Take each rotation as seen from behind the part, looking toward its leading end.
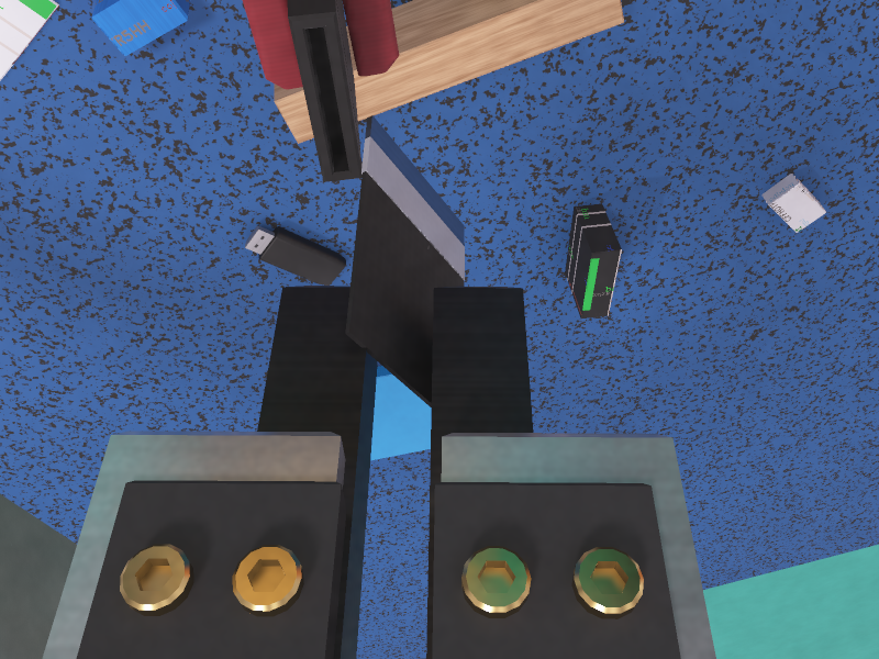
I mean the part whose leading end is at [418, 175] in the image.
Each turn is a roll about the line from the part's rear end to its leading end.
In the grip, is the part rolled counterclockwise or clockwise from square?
Counterclockwise
